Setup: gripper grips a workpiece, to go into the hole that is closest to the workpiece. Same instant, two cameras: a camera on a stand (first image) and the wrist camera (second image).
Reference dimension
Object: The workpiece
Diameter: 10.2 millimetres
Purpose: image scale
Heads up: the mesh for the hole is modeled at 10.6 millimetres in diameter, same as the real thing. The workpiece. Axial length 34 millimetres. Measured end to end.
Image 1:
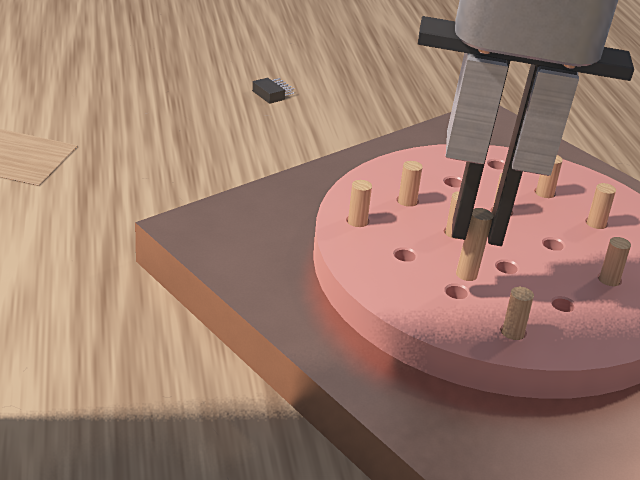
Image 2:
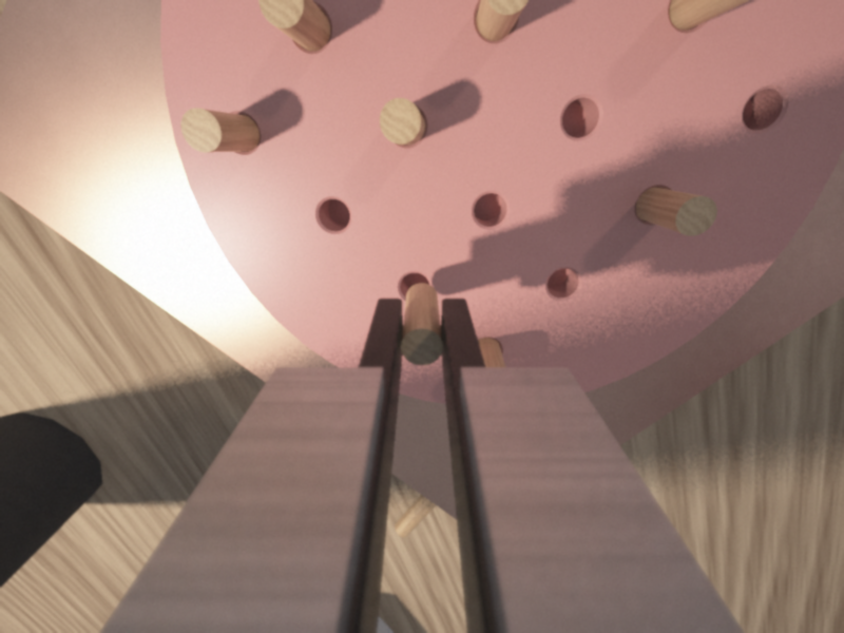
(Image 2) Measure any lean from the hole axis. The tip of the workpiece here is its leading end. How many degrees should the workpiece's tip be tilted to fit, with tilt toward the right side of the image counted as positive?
3°

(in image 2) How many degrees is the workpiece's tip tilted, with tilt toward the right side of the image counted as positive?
-3°

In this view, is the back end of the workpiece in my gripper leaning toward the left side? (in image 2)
No

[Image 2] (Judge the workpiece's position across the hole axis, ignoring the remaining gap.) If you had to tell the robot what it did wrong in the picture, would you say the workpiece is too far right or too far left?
I'd say it's too far right.

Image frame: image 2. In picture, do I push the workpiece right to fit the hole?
No

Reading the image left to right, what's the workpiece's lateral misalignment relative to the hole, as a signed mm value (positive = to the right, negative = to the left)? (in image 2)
+2.9 mm
